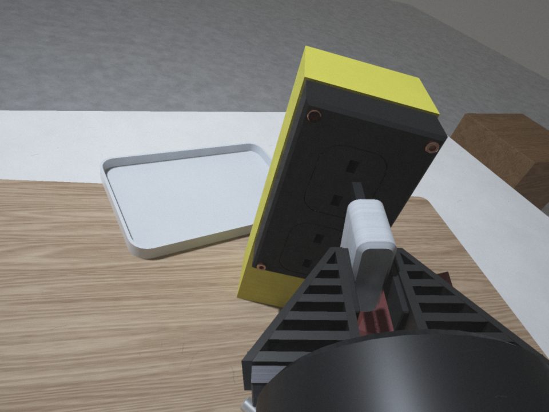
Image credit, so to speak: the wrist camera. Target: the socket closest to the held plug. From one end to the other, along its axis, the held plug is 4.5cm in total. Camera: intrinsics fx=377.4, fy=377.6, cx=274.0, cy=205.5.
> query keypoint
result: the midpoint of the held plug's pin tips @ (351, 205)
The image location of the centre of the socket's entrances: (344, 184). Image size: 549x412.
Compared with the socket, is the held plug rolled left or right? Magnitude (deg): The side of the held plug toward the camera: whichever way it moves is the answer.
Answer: left, 13°

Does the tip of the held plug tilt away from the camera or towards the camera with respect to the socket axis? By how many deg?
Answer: towards, 2°

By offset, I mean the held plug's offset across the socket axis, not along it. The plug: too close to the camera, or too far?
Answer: Too far
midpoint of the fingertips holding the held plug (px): (363, 258)
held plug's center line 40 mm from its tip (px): (367, 272)
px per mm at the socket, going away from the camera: 1.6
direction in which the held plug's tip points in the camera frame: [0.00, -0.66, 0.75]
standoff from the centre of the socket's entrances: 16 mm
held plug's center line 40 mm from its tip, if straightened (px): (360, 271)
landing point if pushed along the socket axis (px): (349, 185)
